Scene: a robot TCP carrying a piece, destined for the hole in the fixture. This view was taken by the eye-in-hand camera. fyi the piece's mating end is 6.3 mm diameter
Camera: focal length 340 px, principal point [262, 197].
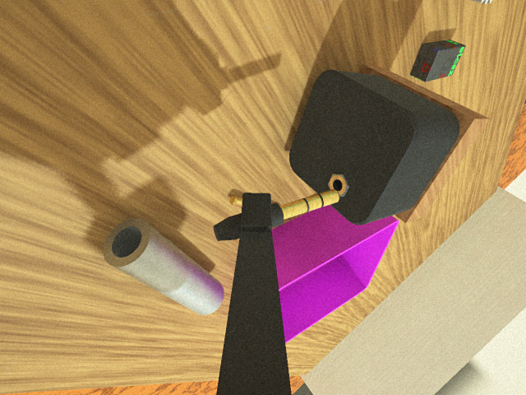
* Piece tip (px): [336, 195]
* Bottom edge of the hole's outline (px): [338, 191]
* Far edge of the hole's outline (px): [333, 186]
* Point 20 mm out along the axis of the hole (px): [313, 189]
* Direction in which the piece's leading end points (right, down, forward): [0.91, -0.27, 0.32]
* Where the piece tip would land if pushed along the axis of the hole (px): [372, 187]
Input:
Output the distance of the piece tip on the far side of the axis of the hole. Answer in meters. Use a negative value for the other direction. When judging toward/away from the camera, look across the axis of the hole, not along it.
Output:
-0.0219
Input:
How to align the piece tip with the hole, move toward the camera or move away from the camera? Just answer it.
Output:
Away
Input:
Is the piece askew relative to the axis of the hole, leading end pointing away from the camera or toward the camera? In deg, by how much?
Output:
19° toward
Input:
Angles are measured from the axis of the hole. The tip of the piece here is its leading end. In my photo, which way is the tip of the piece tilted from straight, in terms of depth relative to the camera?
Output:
Toward the camera
